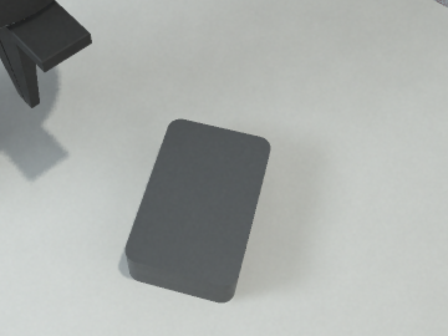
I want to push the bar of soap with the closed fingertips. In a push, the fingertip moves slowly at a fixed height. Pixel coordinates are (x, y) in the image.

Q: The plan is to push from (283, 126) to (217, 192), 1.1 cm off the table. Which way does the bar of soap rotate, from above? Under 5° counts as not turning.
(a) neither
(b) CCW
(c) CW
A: a
